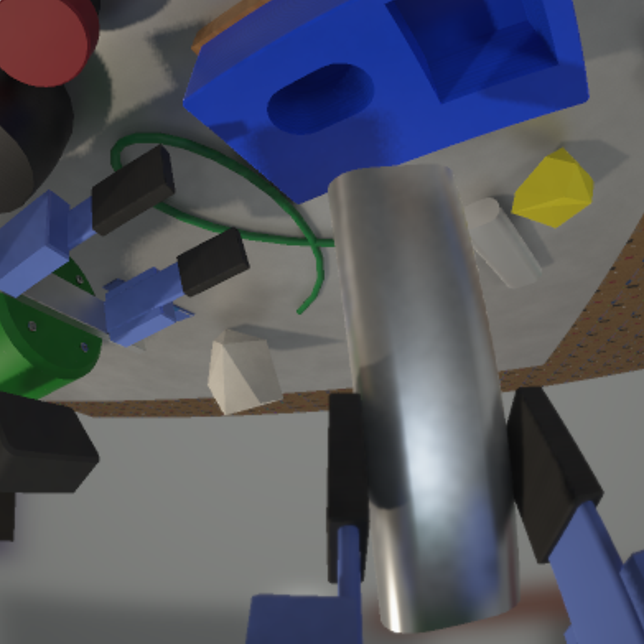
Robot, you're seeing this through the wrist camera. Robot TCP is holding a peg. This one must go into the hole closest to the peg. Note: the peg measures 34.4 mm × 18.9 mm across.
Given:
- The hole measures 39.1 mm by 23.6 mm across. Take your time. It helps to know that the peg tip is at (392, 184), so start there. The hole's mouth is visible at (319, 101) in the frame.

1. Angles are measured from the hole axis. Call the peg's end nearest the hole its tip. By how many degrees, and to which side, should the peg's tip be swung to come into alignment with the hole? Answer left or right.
4 degrees, right
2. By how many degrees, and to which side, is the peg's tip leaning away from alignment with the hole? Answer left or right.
4 degrees, left
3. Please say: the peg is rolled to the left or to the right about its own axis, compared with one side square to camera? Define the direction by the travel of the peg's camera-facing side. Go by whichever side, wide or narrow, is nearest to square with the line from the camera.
right
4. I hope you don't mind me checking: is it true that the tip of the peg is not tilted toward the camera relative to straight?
No
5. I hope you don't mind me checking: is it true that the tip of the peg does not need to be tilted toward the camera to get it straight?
Yes
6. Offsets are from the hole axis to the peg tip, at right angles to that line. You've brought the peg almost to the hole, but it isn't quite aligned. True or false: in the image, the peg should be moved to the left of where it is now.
True
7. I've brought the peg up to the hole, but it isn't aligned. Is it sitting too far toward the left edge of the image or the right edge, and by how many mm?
The right edge, 19.2 mm
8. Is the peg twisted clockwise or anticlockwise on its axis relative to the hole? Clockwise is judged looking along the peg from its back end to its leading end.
clockwise
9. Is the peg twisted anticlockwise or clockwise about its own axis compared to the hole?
clockwise
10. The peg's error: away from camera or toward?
Toward the camera.
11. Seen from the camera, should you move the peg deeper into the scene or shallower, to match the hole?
Deeper
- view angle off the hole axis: 38°
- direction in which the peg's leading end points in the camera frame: [-0.12, -0.96, 0.25]
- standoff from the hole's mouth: 45.6 mm
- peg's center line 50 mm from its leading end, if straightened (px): (414, 369)
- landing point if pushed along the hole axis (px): (375, 83)
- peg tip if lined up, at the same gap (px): (322, 203)
